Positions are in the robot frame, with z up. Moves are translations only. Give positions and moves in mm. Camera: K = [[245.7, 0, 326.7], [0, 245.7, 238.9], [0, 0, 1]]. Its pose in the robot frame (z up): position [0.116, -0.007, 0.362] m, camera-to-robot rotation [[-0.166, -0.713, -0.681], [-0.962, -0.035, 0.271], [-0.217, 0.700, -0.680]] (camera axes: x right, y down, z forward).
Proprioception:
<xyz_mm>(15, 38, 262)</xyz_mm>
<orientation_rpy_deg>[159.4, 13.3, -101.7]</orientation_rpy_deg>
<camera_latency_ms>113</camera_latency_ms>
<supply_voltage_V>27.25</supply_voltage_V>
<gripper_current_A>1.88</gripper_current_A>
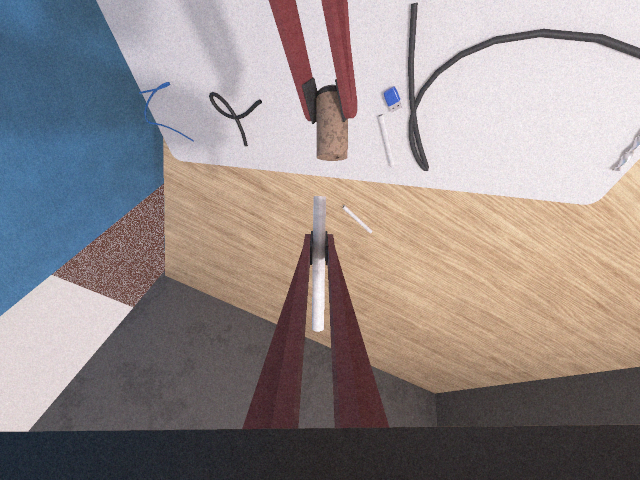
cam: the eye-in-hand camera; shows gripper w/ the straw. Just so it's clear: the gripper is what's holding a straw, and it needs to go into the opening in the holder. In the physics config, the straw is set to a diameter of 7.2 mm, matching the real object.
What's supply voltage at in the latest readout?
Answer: 27.25 V
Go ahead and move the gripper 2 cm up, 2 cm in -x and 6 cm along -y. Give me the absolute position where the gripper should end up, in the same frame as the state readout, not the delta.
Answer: (-5, -22, 282)
